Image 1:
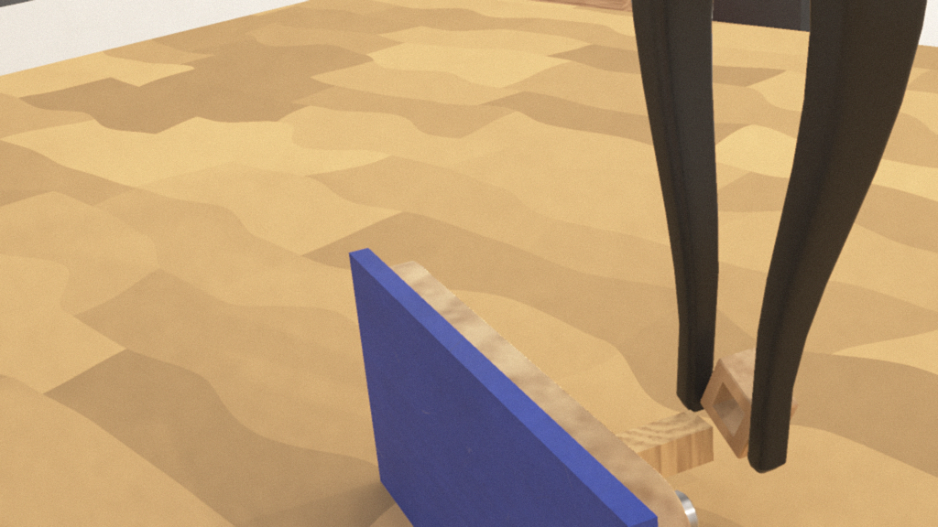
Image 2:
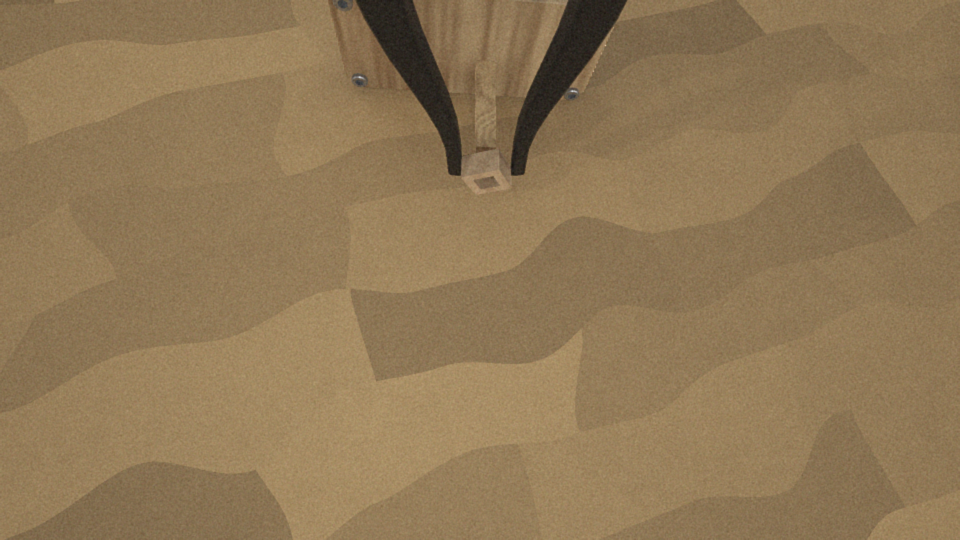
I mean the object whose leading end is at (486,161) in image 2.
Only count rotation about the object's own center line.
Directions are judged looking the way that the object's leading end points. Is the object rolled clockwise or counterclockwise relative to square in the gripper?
counterclockwise
